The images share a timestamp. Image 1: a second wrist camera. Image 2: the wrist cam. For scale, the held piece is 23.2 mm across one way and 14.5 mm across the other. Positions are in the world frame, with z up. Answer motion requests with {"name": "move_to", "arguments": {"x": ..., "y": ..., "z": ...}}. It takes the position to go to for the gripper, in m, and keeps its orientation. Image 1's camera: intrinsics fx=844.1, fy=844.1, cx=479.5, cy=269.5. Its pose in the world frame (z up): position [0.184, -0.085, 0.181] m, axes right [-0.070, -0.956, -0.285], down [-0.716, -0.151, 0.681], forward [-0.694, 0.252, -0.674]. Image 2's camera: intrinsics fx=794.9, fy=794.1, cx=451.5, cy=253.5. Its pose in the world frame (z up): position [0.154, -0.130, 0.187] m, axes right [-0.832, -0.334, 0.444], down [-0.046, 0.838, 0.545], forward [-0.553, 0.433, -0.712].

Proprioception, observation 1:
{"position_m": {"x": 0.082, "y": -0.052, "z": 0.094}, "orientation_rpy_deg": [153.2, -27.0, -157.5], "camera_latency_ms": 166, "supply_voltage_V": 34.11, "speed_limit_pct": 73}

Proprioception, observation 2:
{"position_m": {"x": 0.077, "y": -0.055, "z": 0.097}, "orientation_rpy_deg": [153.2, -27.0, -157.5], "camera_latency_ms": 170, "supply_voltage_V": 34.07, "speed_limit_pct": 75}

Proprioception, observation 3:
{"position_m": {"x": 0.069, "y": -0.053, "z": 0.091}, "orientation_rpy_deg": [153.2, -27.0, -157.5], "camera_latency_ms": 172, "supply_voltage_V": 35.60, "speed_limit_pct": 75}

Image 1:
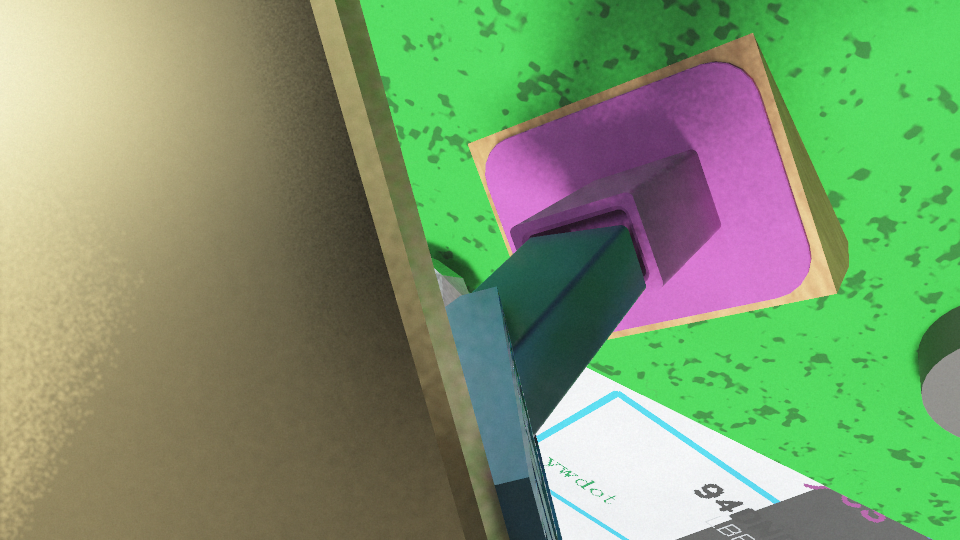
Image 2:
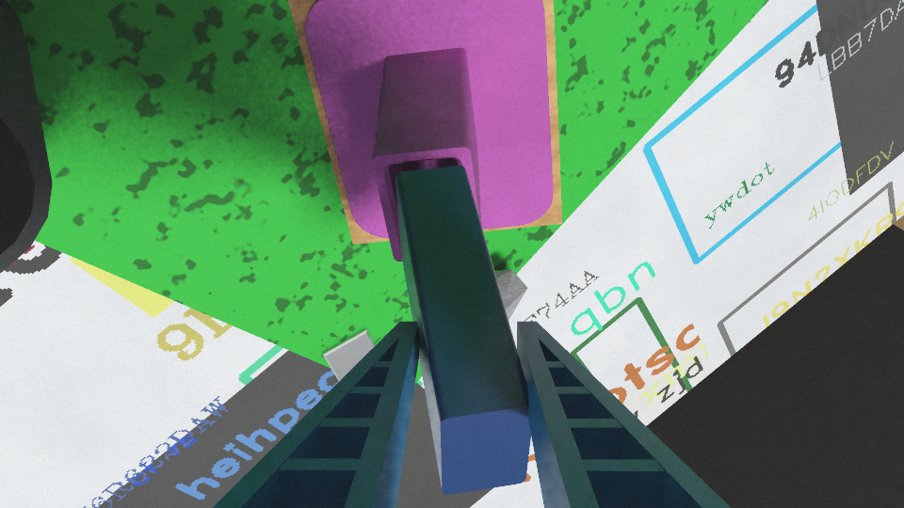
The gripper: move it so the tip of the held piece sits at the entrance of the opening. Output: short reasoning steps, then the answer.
Now at {"x": 0.069, "y": -0.053, "z": 0.091}
Move by {"x": -0.002, "y": 0.001, "z": -0.004}
x: 0.069 - 0.002 = 0.067
y: -0.053 + 0.001 = -0.052
z: 0.091 - 0.004 = 0.087
Answer: {"name": "move_to", "arguments": {"x": 0.067, "y": -0.052, "z": 0.087}}
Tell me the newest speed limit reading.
75%
